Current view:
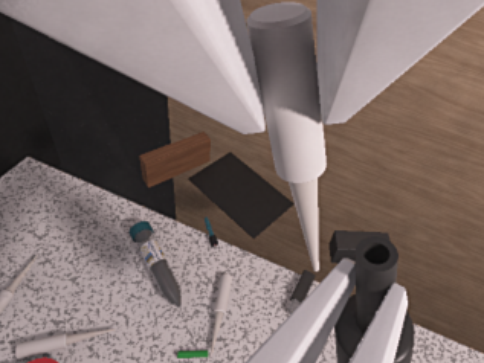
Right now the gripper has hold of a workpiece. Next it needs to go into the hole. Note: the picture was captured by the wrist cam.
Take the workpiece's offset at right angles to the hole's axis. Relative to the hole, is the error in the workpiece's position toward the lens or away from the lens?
Toward the lens
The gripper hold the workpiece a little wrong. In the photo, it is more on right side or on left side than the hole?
Left side
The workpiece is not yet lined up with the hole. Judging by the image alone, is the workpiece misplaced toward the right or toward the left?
Toward the left
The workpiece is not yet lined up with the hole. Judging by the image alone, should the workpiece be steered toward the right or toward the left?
Toward the right
